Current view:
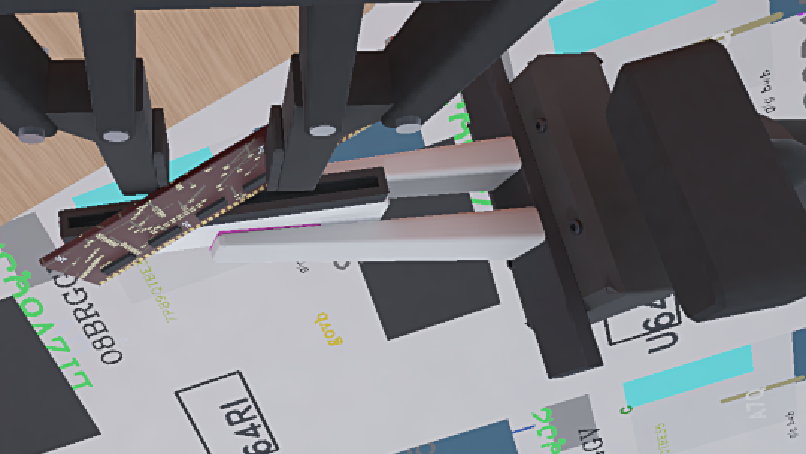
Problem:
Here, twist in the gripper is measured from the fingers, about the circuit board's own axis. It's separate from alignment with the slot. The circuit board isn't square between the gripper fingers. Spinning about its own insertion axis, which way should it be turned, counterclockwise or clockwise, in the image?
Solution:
clockwise
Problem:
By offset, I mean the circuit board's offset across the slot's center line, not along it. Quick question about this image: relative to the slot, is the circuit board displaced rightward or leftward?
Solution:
It's displaced rightward.
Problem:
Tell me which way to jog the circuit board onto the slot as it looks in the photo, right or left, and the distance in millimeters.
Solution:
Left, 3 millimeters
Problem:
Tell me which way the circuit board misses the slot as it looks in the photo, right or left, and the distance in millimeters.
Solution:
Right, 3 millimeters
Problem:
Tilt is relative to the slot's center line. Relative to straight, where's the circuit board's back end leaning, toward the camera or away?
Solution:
It's leaning toward the camera.
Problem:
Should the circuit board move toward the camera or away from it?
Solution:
away
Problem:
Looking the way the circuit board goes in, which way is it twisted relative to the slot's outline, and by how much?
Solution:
Counterclockwise, 21°
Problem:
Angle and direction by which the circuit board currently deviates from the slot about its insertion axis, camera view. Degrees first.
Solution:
21° counterclockwise
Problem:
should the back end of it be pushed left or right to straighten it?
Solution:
right
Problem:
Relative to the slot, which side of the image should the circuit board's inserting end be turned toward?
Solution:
Left
